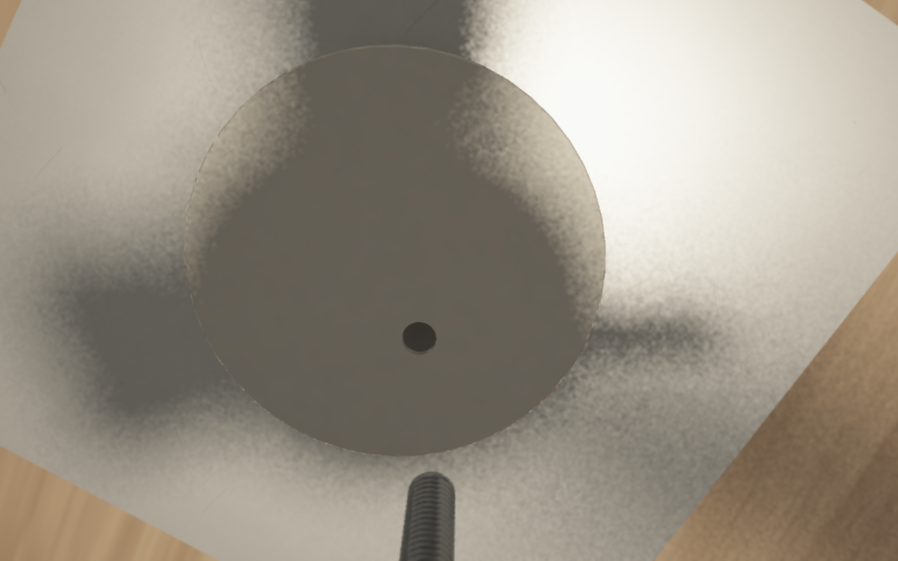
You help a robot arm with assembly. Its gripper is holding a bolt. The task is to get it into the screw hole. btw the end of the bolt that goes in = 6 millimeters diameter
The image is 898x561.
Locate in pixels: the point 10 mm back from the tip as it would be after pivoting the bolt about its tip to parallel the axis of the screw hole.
(427, 541)
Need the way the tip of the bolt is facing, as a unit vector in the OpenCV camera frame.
[0.00, -0.28, 0.96]
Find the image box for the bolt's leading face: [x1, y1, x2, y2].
[408, 470, 454, 511]
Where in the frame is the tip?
(431, 491)
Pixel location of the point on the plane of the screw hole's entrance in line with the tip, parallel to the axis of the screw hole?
(444, 356)
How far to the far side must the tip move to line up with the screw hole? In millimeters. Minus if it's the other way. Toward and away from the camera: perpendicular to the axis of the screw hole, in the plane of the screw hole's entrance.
-2.8
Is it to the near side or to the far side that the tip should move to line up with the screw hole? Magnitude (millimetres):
2.8 mm to the near side
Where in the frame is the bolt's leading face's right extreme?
(454, 494)
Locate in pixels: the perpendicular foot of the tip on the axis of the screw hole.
(392, 465)
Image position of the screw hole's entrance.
(419, 338)
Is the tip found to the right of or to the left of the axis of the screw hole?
Right
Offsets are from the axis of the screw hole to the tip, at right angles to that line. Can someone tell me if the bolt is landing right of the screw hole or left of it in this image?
It's landing right of it.
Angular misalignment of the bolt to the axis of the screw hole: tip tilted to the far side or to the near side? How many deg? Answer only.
3° to the near side
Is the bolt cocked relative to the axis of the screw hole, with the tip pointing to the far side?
No
